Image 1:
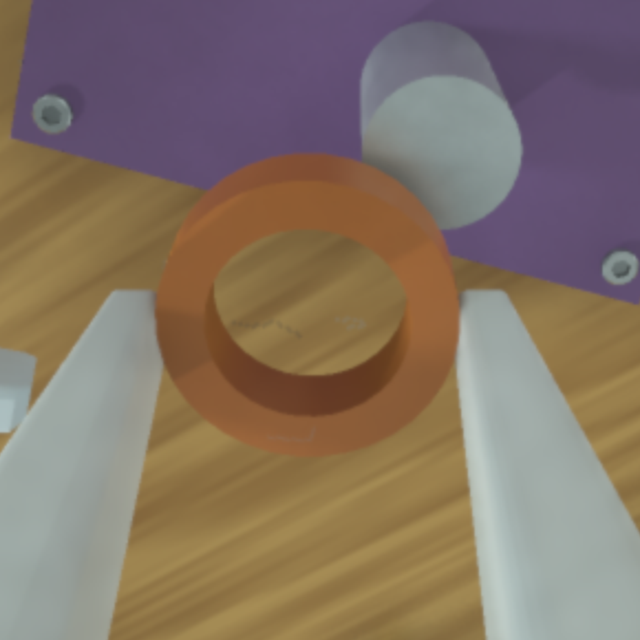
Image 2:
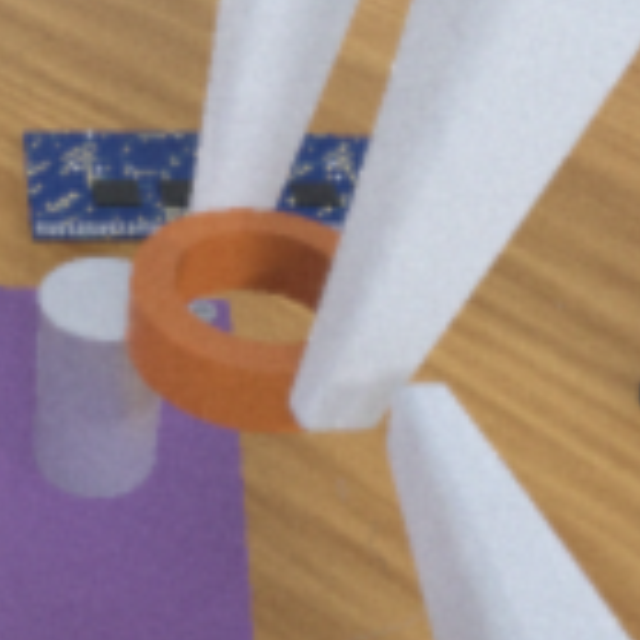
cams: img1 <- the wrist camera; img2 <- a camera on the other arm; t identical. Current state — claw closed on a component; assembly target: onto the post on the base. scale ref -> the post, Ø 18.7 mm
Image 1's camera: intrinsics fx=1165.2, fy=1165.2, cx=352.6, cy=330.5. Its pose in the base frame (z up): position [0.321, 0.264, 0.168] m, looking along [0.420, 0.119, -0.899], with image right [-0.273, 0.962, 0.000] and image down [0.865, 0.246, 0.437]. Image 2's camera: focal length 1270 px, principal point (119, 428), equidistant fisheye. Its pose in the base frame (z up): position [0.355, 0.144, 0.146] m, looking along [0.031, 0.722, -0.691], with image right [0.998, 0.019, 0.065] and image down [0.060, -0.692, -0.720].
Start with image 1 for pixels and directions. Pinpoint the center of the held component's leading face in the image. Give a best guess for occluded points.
(310, 290)

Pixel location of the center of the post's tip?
(441, 155)

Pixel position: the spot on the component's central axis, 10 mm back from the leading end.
(307, 325)

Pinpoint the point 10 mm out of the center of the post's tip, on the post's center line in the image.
(447, 182)

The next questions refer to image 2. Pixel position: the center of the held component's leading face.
(254, 344)

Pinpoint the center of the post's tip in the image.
(105, 297)

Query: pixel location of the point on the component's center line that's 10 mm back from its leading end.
(264, 285)

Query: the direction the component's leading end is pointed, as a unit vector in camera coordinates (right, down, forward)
[-0.06, 0.72, 0.69]

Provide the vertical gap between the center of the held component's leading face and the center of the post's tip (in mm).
1.7

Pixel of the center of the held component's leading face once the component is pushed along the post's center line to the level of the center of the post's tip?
(252, 354)

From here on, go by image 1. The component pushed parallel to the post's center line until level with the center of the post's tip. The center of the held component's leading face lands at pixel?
(311, 284)

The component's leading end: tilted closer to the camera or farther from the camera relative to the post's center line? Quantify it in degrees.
0°

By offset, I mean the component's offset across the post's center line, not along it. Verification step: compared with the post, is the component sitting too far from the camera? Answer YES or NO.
YES

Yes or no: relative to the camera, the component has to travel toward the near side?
Yes

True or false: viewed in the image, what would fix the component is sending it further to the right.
True

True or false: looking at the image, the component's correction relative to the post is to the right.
True

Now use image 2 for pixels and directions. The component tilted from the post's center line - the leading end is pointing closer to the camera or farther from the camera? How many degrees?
0°
